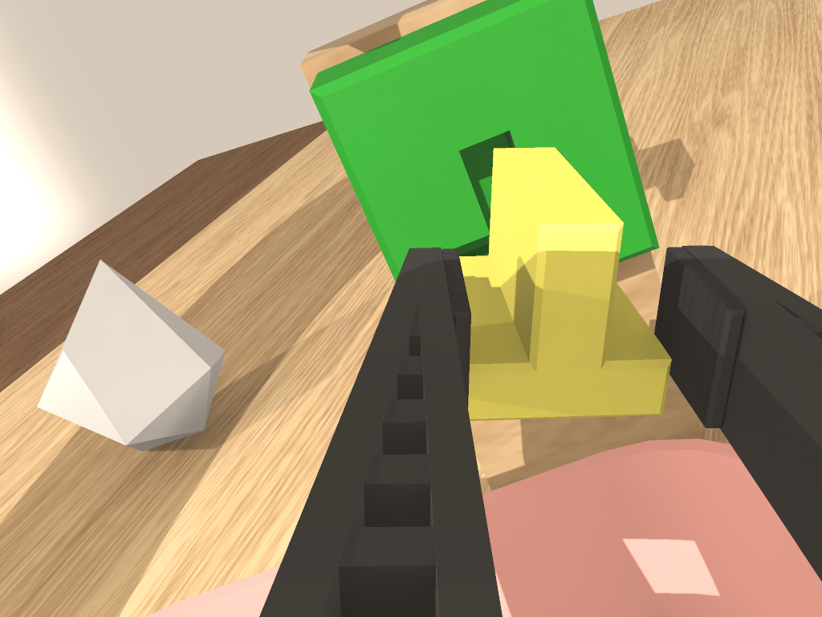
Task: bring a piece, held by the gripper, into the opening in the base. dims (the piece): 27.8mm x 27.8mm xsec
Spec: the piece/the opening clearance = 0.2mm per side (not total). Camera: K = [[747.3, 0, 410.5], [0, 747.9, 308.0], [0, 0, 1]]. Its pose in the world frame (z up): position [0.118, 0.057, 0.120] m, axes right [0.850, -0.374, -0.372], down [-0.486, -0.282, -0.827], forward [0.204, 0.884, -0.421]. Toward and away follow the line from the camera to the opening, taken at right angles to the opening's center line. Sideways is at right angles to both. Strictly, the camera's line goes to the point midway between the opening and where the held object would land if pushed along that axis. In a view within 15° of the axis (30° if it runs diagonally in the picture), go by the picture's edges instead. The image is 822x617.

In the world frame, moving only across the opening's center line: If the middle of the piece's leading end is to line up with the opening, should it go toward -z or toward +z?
-z
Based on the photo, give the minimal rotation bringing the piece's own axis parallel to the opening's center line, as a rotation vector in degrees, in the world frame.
[0, 0, -1]
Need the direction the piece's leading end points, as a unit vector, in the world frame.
[0.35, 0.94, 0.00]
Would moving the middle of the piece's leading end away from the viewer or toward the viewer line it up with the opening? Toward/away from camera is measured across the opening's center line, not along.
away
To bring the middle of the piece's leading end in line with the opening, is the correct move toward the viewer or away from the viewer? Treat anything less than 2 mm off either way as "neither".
away
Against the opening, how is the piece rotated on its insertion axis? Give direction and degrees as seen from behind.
Clockwise 22°
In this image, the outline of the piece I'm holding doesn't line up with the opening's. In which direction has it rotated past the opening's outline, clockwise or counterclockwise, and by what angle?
Clockwise, 22°.
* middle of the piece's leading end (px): [518, 226]
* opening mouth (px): [507, 204]
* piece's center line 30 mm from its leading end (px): [556, 299]
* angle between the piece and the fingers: 2 degrees
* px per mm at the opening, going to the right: 5.0
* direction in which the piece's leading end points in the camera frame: [-0.05, -0.44, 0.90]
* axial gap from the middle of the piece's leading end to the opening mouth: 23.3 mm
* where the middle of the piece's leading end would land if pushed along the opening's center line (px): [498, 186]
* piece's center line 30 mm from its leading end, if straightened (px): [554, 300]
